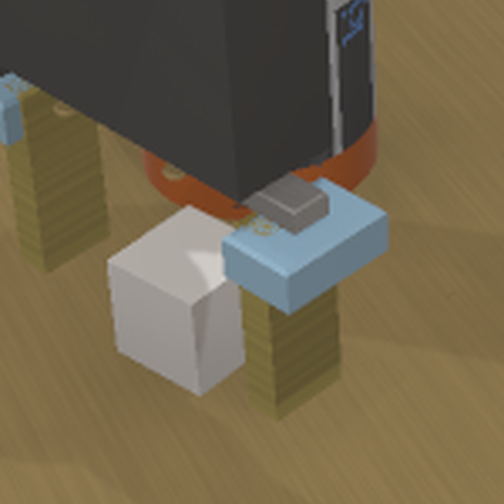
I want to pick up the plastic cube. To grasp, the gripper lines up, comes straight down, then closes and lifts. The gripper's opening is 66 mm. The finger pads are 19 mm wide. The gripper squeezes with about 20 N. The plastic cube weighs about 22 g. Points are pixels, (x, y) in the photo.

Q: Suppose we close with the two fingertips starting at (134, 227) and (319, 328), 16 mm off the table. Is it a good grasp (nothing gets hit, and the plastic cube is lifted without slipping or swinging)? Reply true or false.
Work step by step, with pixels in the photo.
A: Way in: clear.
The fingers overlap it by 14 mm from their tips.
Width at the pads: 28 mm
Once gripped, the pads press on it head-on.
Weight: about 22 g
Center of mass: (194, 299), 10 mm horizontally from the middle of where it's gripped
The pads can hold that.
Answer: true
